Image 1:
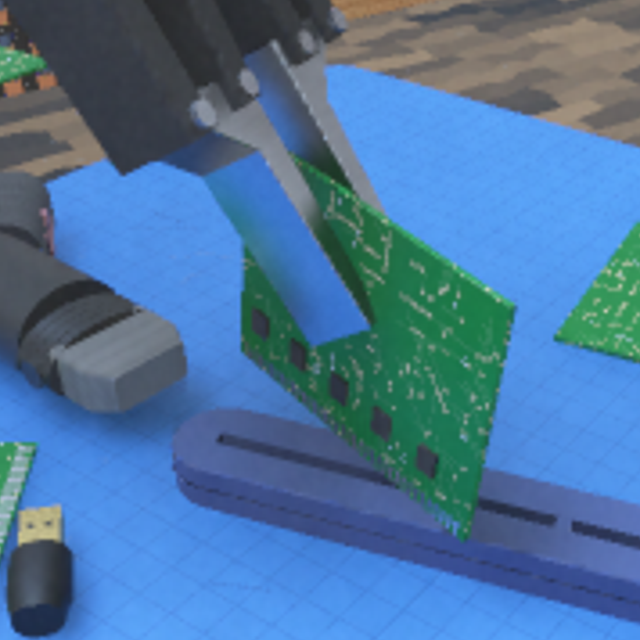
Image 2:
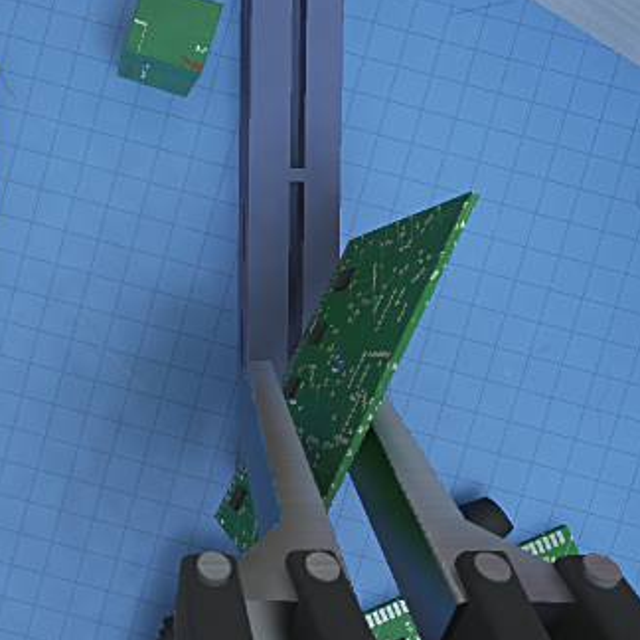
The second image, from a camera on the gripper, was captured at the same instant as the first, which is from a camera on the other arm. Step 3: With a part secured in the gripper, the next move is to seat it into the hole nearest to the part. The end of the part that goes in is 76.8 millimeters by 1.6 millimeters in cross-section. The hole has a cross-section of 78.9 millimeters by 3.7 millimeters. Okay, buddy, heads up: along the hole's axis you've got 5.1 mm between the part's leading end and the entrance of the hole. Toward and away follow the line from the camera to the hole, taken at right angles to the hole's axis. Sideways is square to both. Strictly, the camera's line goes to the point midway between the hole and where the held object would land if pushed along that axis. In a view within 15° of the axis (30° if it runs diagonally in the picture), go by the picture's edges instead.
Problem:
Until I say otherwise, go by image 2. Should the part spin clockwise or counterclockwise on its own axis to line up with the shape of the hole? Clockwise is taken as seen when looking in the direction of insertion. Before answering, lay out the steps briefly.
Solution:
Across its leading end, its midline runs from (219, 512) to (348, 247)
Matched to the hole, that would run from (288, 529) to (281, 232)
So it's rolled about 27° clockwise
Answer: counterclockwise
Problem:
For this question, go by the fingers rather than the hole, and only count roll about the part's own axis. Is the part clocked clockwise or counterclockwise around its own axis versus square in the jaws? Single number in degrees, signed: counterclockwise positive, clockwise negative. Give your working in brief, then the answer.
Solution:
Across its leading end, its midline runs from (219, 512) to (348, 247)
Square in the fingers, that would run from (288, 529) to (281, 232)
So it's rolled about 27° clockwise
Answer: -27
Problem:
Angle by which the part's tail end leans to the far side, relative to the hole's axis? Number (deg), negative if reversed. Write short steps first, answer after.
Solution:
Leading end at (285, 378)
50 mm back along its center line: (363, 391)
If it were straight, that would be at (366, 424)
The difference has a component of 16.2 px to the near side
At about 5.58 px/mm, that's 16.2 / 5.58 = 2.9 mm
Its tail end leans asin(2.9 / 50) = 3° that way, so its leading end points to the far side
Answer: -3
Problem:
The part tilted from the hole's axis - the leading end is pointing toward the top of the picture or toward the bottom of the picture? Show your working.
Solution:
Leading end at (285, 378)
50 mm back along its center line: (363, 391)
If it were straight, that would be at (366, 424)
The difference has a component of 29.2 px toward the top of the picture
At about 5.61 px/mm, that's 29.2 / 5.61 = 5.2 mm
Its tail end leans asin(5.2 / 50) = 6° that way, so its leading end points toward the bottom of the picture
Answer: down
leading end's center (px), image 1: (345, 438)
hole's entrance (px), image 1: (380, 478)
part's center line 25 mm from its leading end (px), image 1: (355, 346)
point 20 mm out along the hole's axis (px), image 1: (379, 403)
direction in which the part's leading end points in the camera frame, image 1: [-0.15, 0.77, 0.62]
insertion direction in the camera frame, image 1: [-0.03, 0.80, 0.60]
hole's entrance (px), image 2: (295, 337)
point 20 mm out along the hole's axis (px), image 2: (322, 346)
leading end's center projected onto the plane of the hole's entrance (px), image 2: (279, 375)
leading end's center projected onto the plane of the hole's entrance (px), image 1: (346, 457)
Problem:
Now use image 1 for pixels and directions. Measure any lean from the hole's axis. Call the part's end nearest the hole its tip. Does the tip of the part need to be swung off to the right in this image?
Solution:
Yes.
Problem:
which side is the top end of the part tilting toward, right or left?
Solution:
right
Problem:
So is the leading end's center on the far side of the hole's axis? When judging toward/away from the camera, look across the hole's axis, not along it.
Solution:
yes
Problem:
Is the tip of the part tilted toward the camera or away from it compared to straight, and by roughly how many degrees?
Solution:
Away from the camera, 2°
